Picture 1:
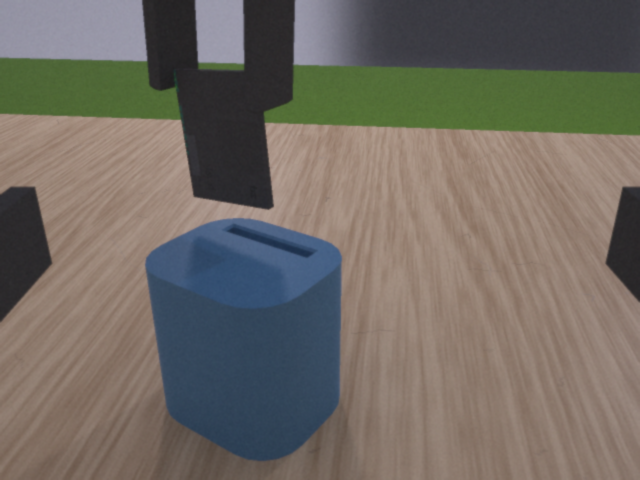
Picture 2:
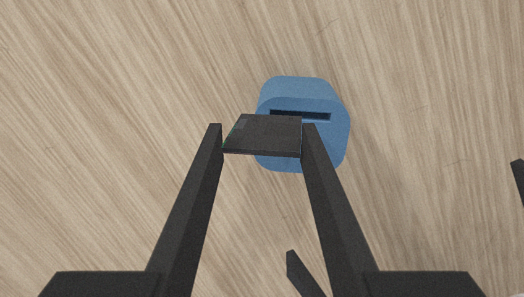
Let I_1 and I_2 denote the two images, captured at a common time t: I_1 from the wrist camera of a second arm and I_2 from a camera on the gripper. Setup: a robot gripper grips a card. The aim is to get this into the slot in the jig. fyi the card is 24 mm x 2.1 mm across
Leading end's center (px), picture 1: [232, 202]
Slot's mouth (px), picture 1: [268, 239]
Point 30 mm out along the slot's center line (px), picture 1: [262, 117]
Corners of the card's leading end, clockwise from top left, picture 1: [193, 197], [199, 194], [274, 207], [268, 210]
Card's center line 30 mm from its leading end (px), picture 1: [215, 78]
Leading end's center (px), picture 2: [271, 117]
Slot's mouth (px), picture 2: [300, 115]
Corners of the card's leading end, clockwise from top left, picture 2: [241, 113], [302, 115], [301, 121], [241, 118]
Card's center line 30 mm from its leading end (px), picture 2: [260, 149]
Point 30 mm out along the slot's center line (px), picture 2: [305, 146]
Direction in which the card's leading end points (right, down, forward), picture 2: [0.14, -0.43, 0.89]
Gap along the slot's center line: 7 mm
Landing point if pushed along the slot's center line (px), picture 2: [271, 111]
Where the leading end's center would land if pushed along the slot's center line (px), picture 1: [234, 226]
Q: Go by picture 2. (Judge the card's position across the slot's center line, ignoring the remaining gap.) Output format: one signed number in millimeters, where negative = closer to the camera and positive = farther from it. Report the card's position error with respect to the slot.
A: -2
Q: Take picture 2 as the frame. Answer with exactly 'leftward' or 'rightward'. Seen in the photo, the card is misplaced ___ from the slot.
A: leftward
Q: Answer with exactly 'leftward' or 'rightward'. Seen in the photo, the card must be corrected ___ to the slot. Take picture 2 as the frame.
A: rightward
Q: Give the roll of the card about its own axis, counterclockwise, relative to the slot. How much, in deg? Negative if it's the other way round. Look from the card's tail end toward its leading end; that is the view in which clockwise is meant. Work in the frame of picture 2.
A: 3
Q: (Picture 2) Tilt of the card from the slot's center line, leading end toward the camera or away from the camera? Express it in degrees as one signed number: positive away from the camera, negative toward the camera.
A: 0
